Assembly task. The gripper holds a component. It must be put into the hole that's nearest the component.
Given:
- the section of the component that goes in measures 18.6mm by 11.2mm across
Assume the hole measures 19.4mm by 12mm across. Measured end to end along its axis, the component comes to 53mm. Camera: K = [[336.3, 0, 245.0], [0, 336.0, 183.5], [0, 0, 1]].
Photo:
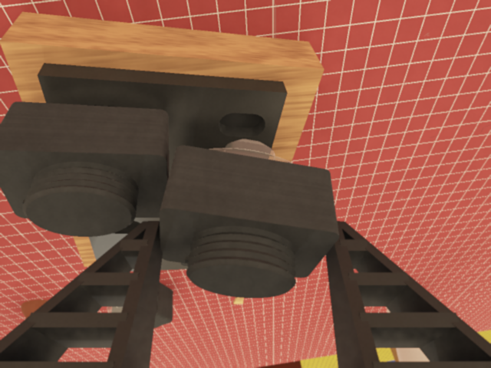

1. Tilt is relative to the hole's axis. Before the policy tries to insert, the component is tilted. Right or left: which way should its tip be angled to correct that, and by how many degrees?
Left, 10.8 degrees
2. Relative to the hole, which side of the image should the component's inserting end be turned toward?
Left
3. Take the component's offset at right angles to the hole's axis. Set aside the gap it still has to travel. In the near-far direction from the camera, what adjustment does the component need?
Move it farther from the camera.
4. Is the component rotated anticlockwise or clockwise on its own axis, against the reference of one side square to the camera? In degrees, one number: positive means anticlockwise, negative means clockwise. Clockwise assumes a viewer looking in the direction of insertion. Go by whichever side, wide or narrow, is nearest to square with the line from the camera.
-8.3
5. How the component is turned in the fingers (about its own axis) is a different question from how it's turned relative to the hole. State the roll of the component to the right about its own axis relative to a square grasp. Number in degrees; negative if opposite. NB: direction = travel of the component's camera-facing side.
10.4
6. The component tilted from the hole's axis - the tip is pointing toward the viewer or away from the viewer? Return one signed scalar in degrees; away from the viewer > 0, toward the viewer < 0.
-1.2
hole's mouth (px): (242, 125)
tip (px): (250, 146)
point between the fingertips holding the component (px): (244, 228)
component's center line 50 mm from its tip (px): (241, 273)
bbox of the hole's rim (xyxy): [218, 113, 265, 137]
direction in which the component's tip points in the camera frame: [0.05, -0.77, 0.63]
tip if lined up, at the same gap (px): (247, 153)
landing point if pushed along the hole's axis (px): (244, 118)
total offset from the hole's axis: 3.8 mm
